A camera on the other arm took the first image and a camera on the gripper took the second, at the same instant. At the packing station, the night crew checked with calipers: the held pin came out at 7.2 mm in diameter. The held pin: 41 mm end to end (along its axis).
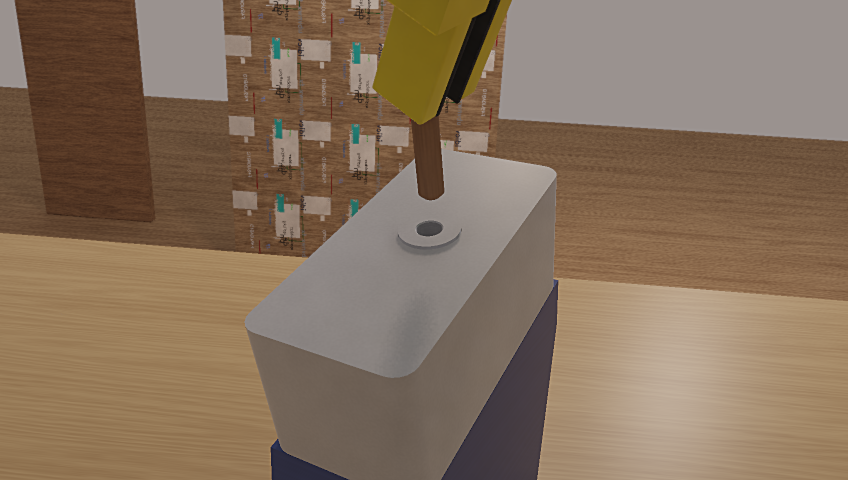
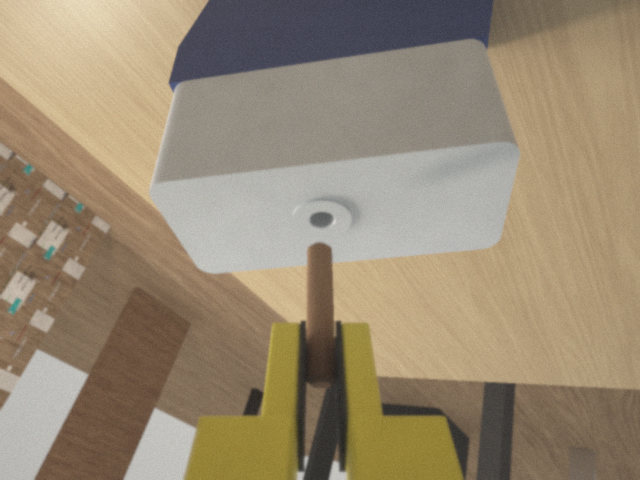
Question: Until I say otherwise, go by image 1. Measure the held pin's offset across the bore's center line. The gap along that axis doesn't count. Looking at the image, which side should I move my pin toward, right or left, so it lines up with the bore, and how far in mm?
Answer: Left, 1.5 mm

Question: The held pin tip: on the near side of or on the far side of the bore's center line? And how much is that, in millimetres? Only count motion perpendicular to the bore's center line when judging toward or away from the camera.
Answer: 0.1 mm to the near side
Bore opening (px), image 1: x=429, y=228
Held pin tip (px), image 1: x=431, y=195
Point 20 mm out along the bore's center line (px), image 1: x=423, y=166
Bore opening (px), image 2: x=322, y=220
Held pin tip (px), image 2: x=319, y=247
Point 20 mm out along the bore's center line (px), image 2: x=322, y=276
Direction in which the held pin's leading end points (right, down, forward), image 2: [-0.01, -0.82, 0.57]
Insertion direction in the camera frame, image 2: [0.00, -0.82, 0.57]
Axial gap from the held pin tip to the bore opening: 10.7 mm
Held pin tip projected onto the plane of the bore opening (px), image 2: x=319, y=217
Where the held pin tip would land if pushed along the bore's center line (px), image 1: x=434, y=228

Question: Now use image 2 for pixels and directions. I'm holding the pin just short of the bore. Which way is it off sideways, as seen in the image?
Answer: Left.

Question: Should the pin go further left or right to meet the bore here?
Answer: right
